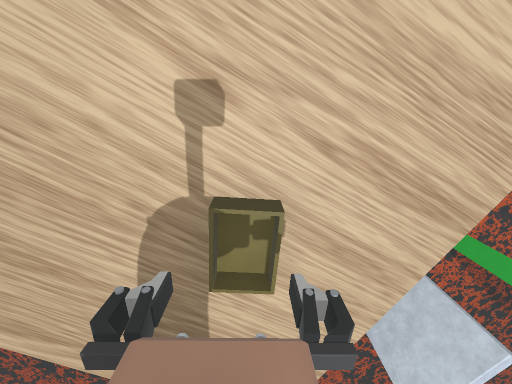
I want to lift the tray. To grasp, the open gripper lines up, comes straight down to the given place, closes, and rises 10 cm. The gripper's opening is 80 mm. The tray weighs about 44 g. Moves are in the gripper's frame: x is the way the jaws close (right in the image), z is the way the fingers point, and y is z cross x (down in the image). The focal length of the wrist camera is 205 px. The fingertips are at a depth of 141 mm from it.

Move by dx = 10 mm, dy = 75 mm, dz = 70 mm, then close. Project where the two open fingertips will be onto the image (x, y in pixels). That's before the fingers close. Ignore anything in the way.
(210, 287) and (281, 288)

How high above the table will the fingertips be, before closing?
9 mm

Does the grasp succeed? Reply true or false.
false

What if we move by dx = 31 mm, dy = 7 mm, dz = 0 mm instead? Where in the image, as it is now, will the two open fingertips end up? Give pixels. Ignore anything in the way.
(218, 290) and (332, 291)

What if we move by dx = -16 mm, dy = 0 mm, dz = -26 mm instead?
(126, 315) and (269, 316)

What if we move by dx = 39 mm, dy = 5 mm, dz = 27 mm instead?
(232, 262) and (329, 264)
